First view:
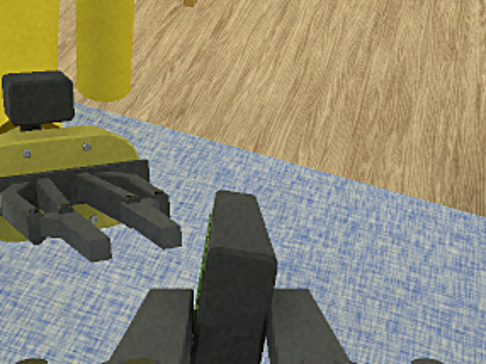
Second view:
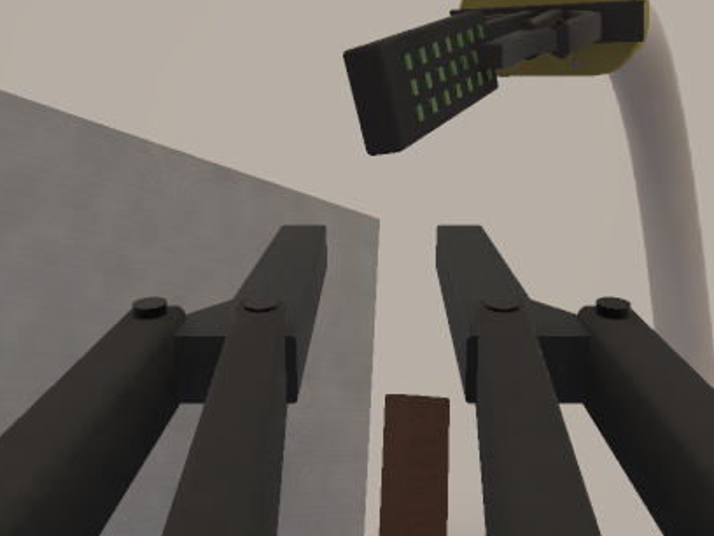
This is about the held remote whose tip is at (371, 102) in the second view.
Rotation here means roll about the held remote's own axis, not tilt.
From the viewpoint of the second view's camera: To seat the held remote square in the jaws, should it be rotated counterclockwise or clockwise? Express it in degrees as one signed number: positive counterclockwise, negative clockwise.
-9

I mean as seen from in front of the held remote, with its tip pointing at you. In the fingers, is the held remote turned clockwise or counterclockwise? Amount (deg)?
9 degrees counterclockwise

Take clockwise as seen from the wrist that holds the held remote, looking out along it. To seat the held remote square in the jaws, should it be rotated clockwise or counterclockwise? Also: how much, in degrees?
9 degrees counterclockwise
